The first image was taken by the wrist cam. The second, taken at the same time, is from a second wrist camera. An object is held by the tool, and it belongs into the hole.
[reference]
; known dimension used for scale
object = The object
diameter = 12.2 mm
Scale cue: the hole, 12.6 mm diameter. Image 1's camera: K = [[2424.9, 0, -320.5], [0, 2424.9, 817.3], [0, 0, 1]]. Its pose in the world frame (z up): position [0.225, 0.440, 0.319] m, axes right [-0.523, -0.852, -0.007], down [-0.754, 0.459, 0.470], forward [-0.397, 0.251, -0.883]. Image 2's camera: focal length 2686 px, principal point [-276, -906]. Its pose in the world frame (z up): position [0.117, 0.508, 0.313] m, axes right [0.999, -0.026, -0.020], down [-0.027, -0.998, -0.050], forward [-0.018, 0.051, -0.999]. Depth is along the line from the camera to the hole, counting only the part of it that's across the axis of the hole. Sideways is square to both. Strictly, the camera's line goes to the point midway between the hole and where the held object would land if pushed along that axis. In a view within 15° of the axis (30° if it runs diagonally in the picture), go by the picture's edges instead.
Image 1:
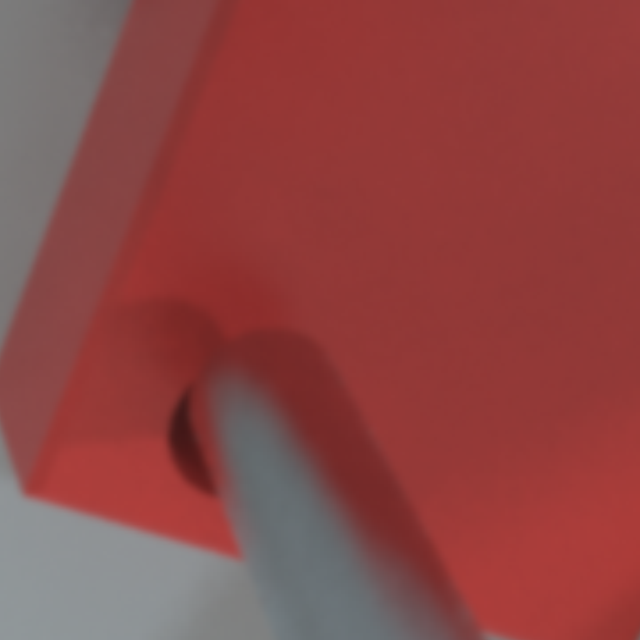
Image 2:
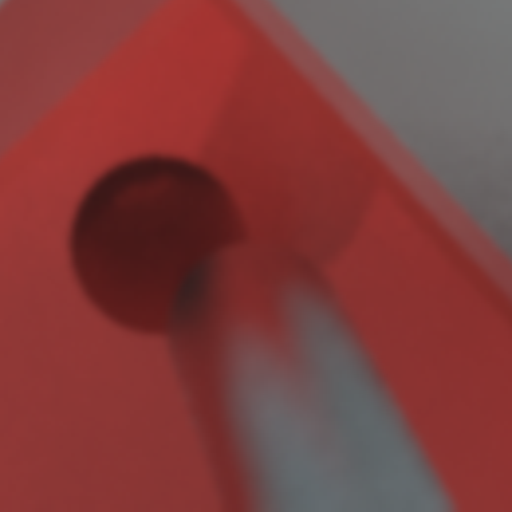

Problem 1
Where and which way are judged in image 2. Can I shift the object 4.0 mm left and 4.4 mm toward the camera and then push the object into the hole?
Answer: Not yet. Tilt the object's back end 3° away from the camera, pivoting on its tip. Then make that move, and push it straight in.
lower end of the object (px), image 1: [264, 399]
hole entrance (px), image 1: [240, 431]
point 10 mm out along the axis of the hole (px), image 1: [264, 471]
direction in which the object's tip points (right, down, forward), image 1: [0.04, -0.51, 0.86]
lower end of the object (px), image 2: [258, 336]
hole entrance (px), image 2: [158, 244]
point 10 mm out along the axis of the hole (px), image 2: [179, 301]
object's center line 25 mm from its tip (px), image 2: [327, 491]
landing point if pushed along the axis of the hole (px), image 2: [234, 282]
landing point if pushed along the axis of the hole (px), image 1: [242, 364]
